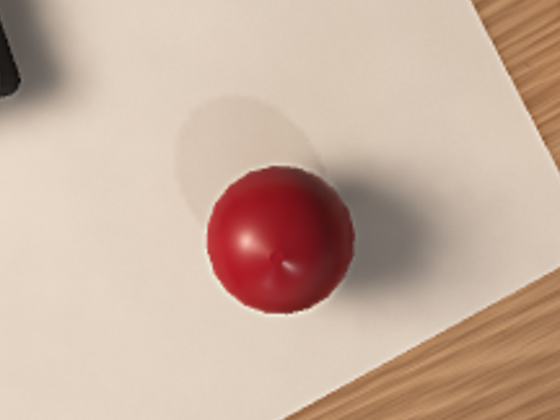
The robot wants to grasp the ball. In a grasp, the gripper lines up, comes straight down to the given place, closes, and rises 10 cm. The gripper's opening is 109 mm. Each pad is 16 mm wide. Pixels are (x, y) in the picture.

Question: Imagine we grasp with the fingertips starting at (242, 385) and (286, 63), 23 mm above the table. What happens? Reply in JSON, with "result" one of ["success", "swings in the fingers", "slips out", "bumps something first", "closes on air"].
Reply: {"result": "success"}
